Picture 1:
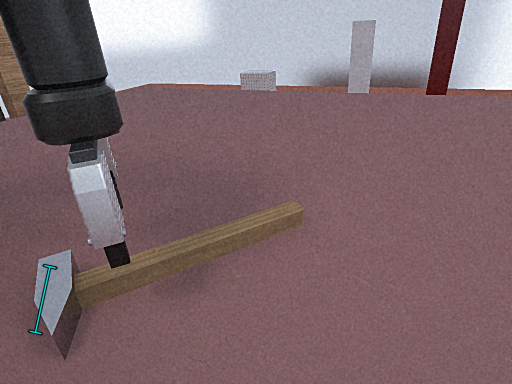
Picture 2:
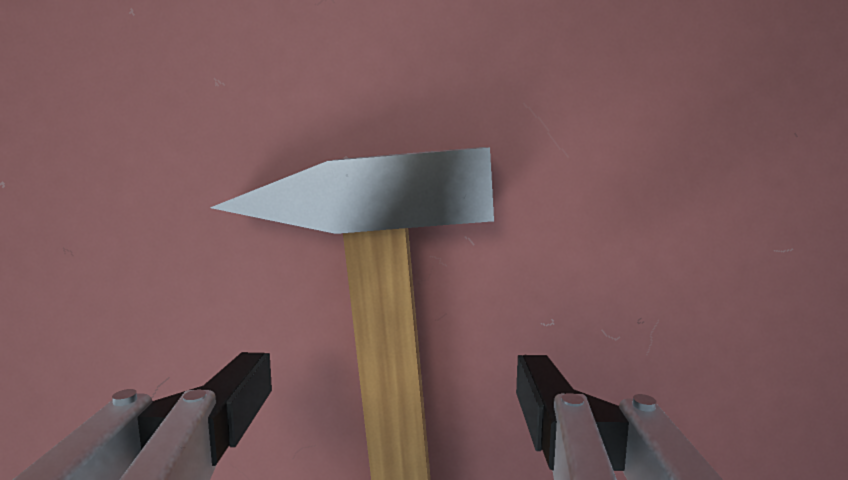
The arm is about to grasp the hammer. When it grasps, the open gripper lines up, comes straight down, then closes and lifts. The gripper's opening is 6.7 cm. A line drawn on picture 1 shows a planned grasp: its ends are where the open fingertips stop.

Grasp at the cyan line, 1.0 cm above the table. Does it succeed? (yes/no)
no

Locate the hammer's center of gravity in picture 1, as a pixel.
[81, 285]
